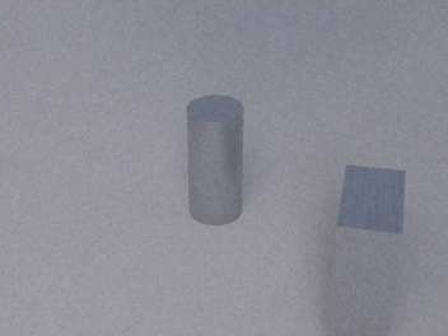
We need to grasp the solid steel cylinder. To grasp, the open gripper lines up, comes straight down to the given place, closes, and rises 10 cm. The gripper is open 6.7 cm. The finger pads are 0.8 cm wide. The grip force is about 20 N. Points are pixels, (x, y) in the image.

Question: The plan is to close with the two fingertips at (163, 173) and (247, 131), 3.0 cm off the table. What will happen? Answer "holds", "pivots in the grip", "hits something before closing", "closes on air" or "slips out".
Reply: slips out
